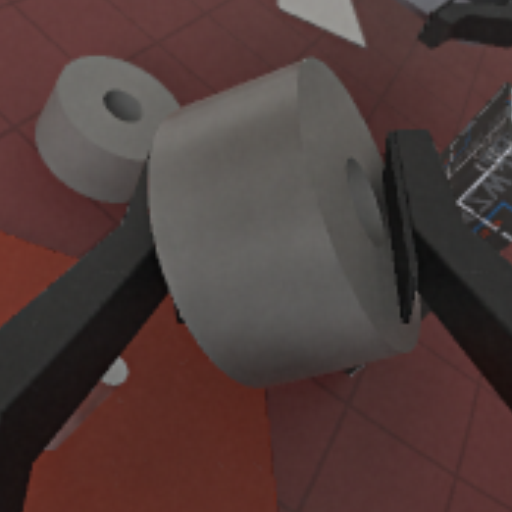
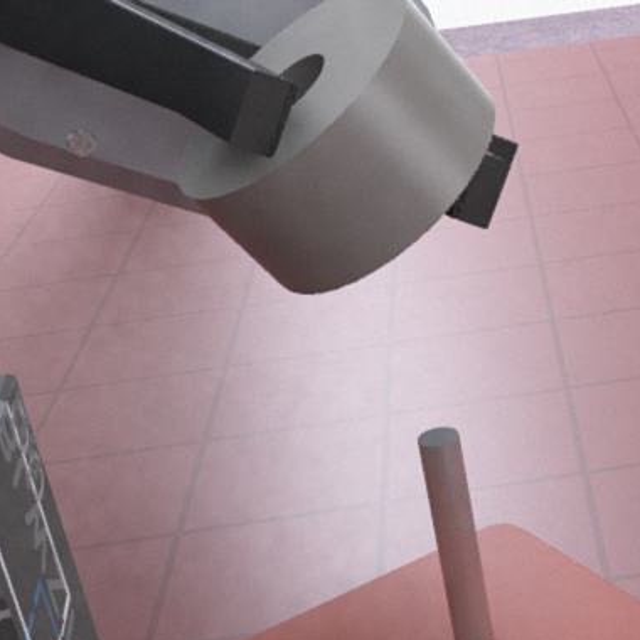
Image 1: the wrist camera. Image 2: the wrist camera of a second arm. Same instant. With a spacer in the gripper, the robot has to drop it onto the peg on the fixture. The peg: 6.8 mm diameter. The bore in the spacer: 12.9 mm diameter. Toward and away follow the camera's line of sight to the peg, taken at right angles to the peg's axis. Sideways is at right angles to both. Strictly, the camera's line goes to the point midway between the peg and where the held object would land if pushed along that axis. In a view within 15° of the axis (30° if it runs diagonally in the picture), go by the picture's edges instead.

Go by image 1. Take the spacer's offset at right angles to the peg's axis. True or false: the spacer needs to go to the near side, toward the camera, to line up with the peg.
True

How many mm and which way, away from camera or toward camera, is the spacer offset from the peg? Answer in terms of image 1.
1.0 mm away from the camera.

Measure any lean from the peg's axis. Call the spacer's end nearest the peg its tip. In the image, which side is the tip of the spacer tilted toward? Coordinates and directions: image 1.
Left

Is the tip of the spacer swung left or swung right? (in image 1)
It's swung left.
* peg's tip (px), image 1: [110, 368]
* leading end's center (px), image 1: [230, 245]
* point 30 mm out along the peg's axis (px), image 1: [181, 287]
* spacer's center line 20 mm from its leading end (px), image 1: [362, 203]
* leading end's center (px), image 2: [383, 187]
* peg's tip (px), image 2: [438, 436]
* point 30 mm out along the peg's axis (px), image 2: [407, 262]
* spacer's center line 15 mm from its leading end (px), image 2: [315, 114]
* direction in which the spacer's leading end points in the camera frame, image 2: [0.55, 0.59, 0.60]
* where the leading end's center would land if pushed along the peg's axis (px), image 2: [429, 440]
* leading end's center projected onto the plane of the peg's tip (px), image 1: [118, 370]

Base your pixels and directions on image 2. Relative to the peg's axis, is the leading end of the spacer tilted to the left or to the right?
right

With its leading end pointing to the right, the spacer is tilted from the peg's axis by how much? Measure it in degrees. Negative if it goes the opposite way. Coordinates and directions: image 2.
30

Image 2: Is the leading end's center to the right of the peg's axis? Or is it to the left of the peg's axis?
left

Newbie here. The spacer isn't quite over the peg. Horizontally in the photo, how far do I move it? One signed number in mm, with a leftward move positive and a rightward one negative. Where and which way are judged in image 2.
-1.5 mm
